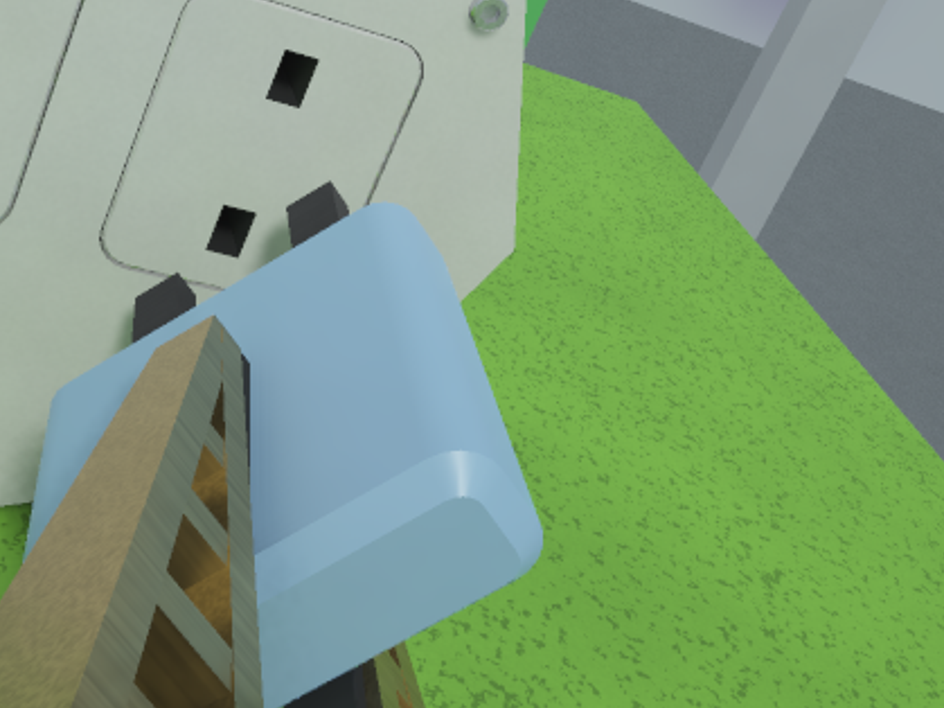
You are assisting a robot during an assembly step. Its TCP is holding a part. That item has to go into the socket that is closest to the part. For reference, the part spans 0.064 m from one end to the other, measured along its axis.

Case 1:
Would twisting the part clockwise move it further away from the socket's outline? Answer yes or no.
Yes
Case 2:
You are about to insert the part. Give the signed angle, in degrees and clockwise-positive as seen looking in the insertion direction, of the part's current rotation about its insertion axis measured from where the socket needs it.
+37°
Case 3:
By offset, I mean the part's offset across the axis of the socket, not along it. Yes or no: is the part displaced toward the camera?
No
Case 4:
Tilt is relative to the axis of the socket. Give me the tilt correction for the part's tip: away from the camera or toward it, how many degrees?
Toward the camera, 3°
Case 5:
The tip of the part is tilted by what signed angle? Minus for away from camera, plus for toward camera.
-3°
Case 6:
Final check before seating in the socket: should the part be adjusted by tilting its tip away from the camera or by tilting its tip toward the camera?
It should be adjusted by tilting its tip 3° toward the camera.
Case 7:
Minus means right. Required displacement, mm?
-5.6 mm
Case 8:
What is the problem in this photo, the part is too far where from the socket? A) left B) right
A
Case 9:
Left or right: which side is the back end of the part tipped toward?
Left
